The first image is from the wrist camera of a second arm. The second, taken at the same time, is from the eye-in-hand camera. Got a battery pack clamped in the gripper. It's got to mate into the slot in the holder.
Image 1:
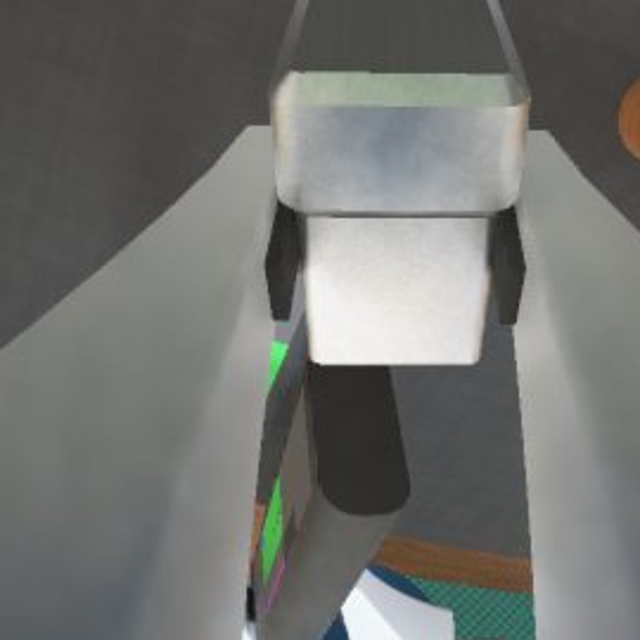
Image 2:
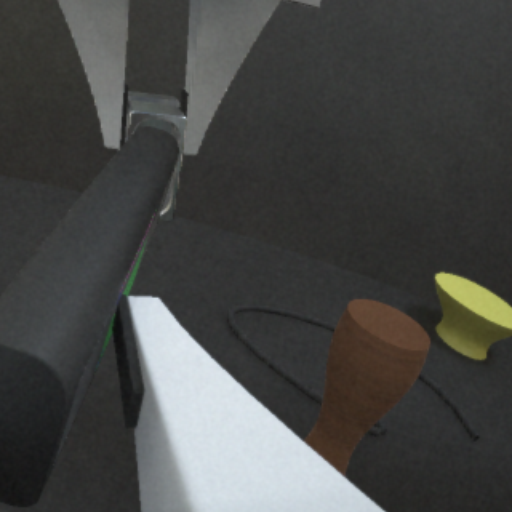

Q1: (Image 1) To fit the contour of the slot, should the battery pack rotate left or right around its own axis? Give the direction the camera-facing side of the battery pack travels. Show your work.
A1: Across its tip, its midline runs from x=312, y=418 to x=399, y=420
Matched to the slot, that would run from x=312, y=412 to x=399, y=426
So it's rolled about 8° right
So: Left
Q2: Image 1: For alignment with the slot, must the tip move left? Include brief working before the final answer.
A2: Tip at x=356, y=419, slot at x=394, y=253
Gap along the axis ≈ 29.9 mm
Pushed straight in, it lands at x=350, y=277
Its miss has a component of 44.2 px left
Scale that way ≈ 7.88 px/mm
Offset = 44.2 / 7.88 = 5.6 mm
So: No
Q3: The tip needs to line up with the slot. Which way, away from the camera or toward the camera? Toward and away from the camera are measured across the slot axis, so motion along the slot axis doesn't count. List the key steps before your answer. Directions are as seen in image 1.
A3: Image 1: tip at x=356, y=419, slot at x=394, y=253
Image 2: tip at x=144, y=183, slot at x=153, y=168
Let g be the gap along the axis, d the offset away from image 1's camera, and s the offset to the right in image 1
s ≈ -5.6 mm
In image 1 it looks 25.8 mm out along the axis: 0.76 g - 0.65 d - 0.03 s = 25.8
In image 2 it looks 3.4 mm out along the axis: 0.32 g + 0.88 d + 0.36 s = 3.4
Solving: g = 29.7 mm, d = -4.7 mm
So: Away
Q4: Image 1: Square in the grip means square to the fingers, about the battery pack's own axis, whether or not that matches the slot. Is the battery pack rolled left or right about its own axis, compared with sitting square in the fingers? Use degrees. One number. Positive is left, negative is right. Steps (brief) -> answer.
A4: Across its tip, its midline runs from x=312, y=418 to x=399, y=420
Square in the fingers, that would run from x=312, y=413 to x=399, y=425
So it's rolled about 8° right
So: -8
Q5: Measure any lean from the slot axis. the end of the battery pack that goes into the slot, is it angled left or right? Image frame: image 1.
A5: right
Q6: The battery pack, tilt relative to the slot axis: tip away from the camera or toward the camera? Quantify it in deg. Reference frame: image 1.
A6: Toward, 2°
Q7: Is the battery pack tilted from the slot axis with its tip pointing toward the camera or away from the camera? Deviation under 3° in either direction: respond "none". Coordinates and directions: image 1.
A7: none
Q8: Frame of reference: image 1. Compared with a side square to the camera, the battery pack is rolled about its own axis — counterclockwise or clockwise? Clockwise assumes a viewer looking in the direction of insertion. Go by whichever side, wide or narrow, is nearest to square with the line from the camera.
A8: Clockwise
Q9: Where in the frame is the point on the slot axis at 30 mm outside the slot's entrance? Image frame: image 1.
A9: x=392, y=396
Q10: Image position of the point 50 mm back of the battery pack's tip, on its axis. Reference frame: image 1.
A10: x=305, y=546
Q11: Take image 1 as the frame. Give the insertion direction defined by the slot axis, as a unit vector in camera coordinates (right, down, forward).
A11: [0.02, -0.81, -0.58]
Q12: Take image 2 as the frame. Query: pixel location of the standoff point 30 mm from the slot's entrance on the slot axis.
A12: x=161, y=201
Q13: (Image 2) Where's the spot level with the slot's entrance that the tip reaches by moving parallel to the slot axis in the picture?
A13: x=138, y=153
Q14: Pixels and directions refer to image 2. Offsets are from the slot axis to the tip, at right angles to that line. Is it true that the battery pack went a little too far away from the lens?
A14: No
